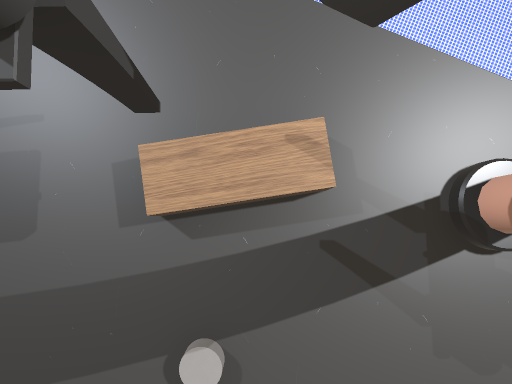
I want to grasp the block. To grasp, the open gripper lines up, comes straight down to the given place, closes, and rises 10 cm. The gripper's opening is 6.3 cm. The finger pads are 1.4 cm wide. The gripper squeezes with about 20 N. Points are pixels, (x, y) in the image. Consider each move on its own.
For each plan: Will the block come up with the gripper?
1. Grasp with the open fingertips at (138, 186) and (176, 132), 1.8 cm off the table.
No
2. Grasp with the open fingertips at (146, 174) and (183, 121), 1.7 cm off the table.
No
